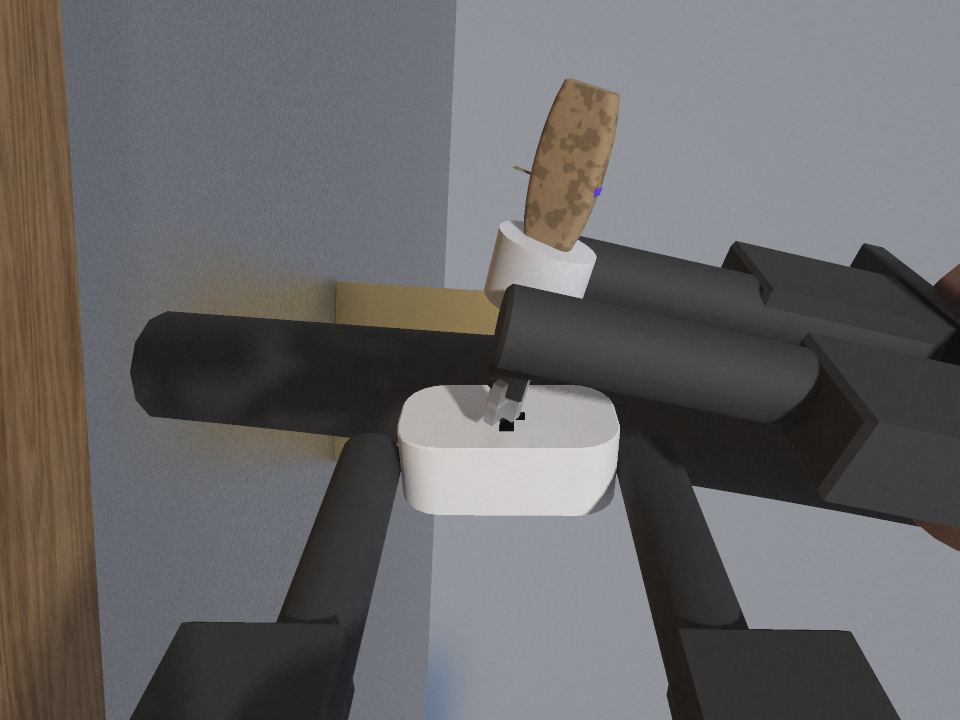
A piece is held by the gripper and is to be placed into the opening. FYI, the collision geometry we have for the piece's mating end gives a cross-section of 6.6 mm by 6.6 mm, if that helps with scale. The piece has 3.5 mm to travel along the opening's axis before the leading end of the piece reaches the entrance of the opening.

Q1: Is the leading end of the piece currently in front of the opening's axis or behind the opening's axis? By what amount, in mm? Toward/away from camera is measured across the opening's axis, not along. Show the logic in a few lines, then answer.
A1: Leading end at (496, 417), opening at (506, 421)
Gap along the axis ≈ 3.5 mm
Pushed straight in, it lands at (496, 432)
Its miss has a component of 10.4 px toward the viewer
Scale that way ≈ 2.72 px/mm
Offset = 10.4 / 2.72 = 3.8 mm
Answer: 3.8 mm in front
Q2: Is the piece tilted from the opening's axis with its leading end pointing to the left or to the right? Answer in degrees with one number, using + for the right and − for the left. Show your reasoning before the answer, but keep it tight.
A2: Leading end at (496, 417)
50 mm back along its center line: (569, 163)
If it were straight, that would be at (492, 148)
The difference has a component of 76.4 px to the right
At about 6.43 px/mm, that's 76.4 / 6.43 = 11.9 mm
Its tail end leans asin(11.9 / 50) = 14° that way, so its leading end points to the left
Answer: -14
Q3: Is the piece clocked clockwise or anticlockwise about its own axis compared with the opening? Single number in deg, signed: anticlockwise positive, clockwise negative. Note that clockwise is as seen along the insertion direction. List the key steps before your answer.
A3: Across its leading end, its midline runs from (482, 409) to (510, 425)
Matched to the opening, that would run from (479, 413) to (512, 420)
So it's rolled about 31° clockwise
Answer: -31
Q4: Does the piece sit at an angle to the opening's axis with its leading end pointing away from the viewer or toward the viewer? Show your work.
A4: If it were straight, the piece would be seen about 58° from end-on
It's seen about 53° from end-on
Its tail end leans 58 - 53 = 5° toward the viewer, so its leading end points away from the viewer
Answer: Away
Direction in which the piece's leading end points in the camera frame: [-0.21, 0.82, 0.53]
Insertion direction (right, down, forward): [0.02, 0.89, 0.45]
